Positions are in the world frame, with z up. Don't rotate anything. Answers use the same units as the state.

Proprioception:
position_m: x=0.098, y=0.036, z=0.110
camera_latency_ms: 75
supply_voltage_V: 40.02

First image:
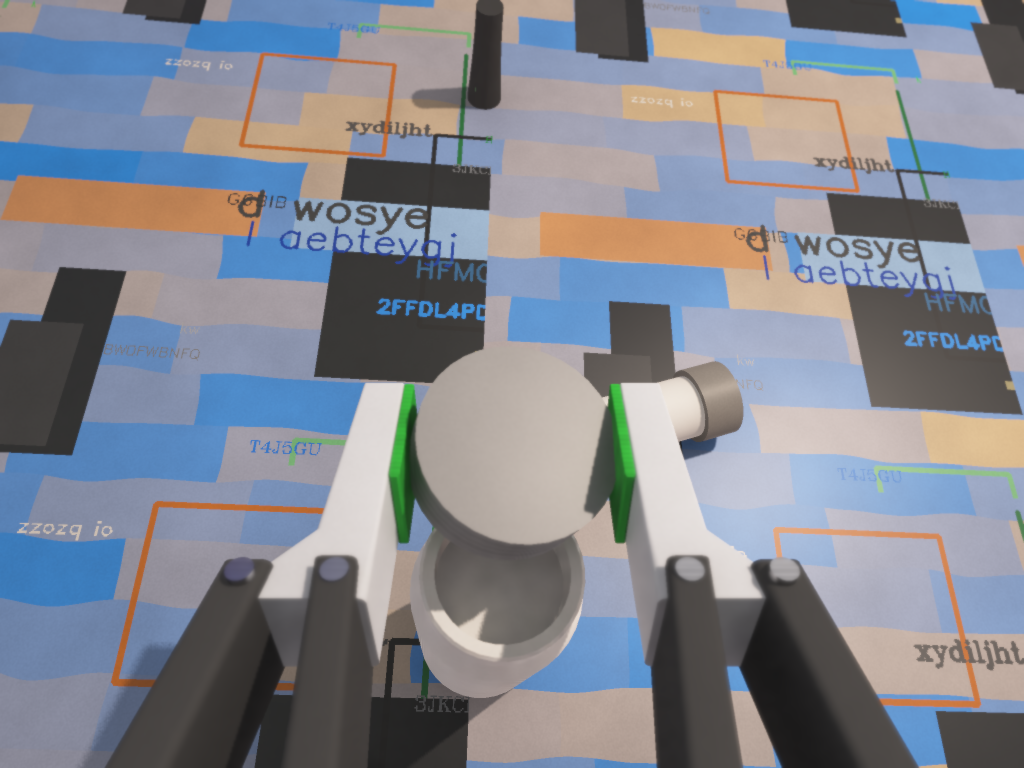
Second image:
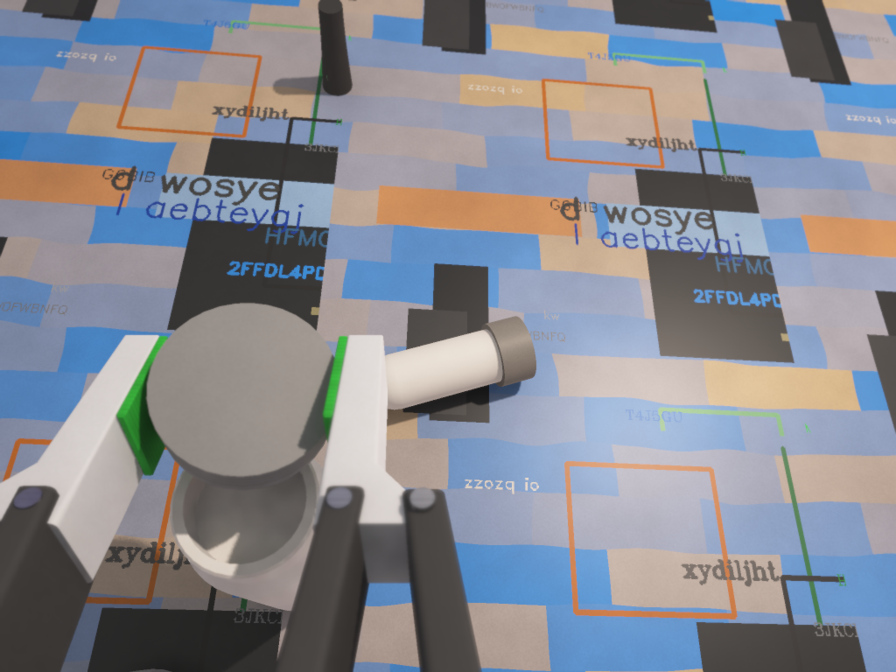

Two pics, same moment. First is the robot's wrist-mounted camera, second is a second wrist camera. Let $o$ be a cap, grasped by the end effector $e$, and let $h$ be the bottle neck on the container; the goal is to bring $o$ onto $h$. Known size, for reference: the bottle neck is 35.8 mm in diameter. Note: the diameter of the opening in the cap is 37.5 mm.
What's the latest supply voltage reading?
40.02 V
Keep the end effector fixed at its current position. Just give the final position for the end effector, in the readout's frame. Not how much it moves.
x=0.098, y=0.036, z=0.110
